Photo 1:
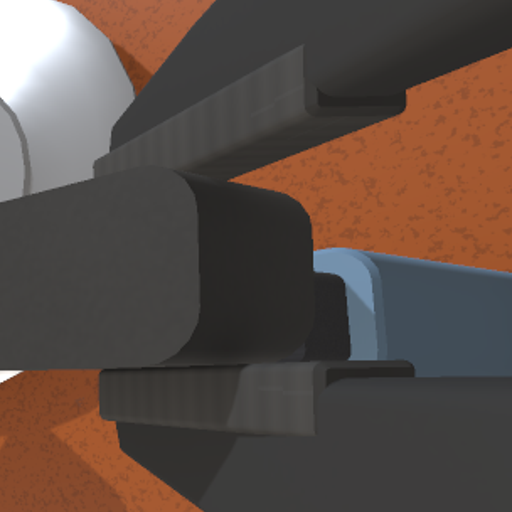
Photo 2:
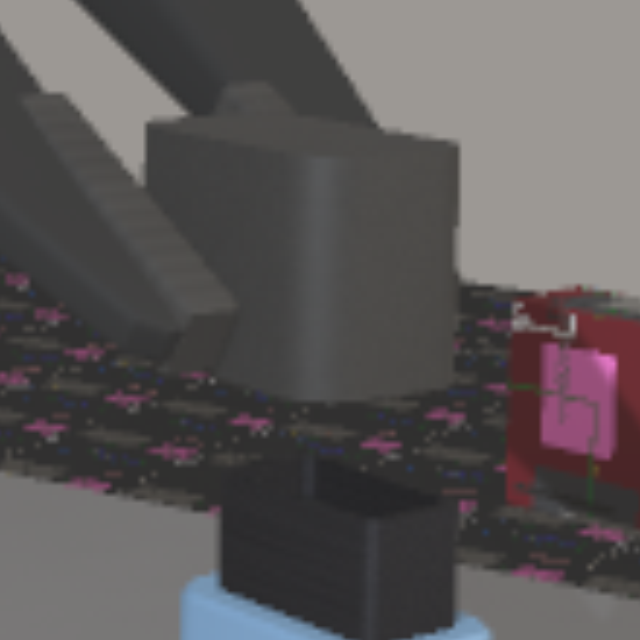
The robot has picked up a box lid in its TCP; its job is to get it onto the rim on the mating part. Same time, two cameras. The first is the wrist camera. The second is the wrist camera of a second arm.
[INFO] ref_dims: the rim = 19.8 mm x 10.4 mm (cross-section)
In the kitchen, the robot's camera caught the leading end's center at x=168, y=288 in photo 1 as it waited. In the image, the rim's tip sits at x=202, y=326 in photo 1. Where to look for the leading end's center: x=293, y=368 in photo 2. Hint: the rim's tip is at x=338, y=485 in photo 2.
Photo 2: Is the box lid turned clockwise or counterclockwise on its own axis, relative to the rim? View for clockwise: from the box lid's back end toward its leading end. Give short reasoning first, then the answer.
Across its leading end, its midline runs from x=211, y=379 to x=371, y=357
Matched to the rim, that would run from x=214, y=380 to x=368, y=356
So it's rolled about 3° clockwise
Final answer: clockwise
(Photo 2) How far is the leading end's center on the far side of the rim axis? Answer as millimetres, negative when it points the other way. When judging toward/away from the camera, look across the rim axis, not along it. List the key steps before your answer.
Photo 2: leading end at x=293, y=368, rim at x=338, y=485
Photo 1: leading end at x=168, y=288, rim at x=202, y=326
Let g be the gap along the axis, d the offset away from photo 2's camera, and s the offset to the right in photo 2
s ≈ -4.1 mm
In photo 2 it looks 9.2 mm out along the axis: 0.97 g + 0.26 d = 9.2
In photo 1 it looks 3.4 mm out along the axis: 0.48 g - 0.73 d + 0.48 s = 3.4
Solving: g = 9.7 mm, d = -0.9 mm
Final answer: -0.9
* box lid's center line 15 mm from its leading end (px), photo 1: x=79, y=281
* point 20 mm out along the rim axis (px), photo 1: x=91, y=321
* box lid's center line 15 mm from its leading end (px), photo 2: x=298, y=186
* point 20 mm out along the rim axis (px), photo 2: x=346, y=244
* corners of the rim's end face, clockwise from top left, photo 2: x=213, y=467, x=304, y=450, x=467, y=503, x=375, y=524
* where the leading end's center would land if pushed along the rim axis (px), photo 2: x=289, y=486
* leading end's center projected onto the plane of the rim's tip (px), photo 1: x=219, y=292
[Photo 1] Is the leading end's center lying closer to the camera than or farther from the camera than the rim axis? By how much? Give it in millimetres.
closer, 1.3 mm
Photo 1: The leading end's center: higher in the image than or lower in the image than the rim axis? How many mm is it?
higher, 4.0 mm
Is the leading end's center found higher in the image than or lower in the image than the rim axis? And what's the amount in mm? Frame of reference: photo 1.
higher, 4.0 mm
